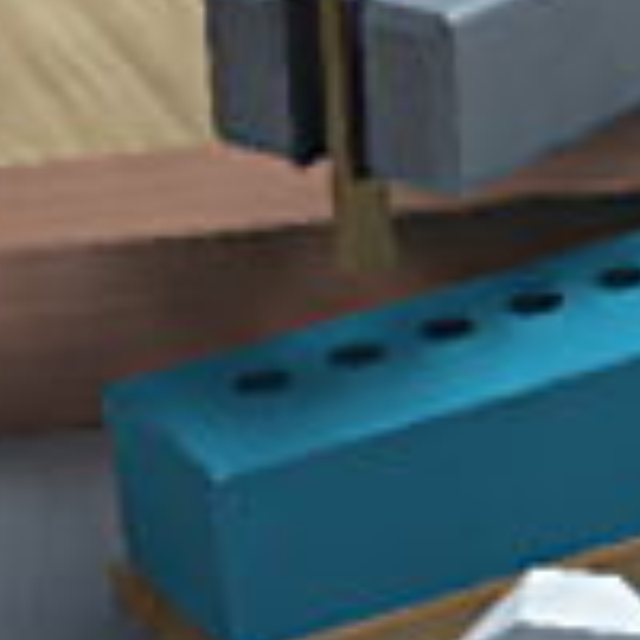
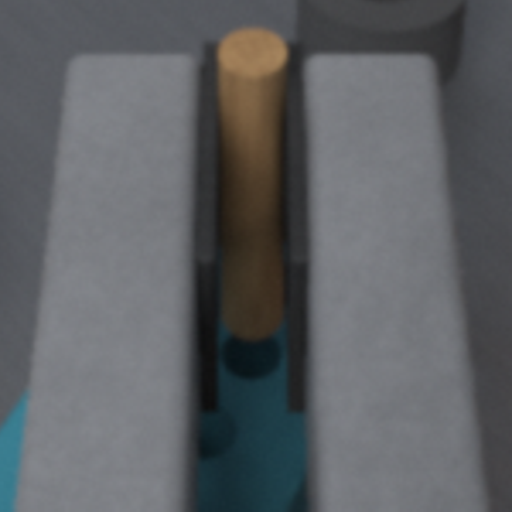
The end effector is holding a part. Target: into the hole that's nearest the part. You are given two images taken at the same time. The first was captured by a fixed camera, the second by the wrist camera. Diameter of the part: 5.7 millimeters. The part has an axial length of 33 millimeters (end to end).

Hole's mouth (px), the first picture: (355, 355)
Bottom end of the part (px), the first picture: (364, 264)
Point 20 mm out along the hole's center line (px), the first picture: (332, 168)
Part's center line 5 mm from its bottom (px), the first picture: (361, 216)
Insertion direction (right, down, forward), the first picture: [0.11, 0.90, 0.42]
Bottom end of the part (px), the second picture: (252, 314)
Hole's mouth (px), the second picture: (250, 354)
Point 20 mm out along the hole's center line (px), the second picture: (255, 202)
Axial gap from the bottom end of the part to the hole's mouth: 9 mm
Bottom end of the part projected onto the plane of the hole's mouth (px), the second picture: (250, 378)
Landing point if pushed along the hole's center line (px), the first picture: (374, 344)

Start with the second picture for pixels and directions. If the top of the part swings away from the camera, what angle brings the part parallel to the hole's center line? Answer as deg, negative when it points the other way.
+4

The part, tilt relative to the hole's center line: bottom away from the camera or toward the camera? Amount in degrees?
4° away

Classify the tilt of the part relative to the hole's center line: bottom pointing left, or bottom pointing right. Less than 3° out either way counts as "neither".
neither

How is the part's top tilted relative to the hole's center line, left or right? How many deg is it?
1° left

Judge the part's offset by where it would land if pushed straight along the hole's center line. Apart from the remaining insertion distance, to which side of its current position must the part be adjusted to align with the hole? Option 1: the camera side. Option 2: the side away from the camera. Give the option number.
2

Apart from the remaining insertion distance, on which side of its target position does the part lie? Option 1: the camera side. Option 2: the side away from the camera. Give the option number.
1

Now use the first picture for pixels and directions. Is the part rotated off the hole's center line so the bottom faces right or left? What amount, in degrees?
3° left
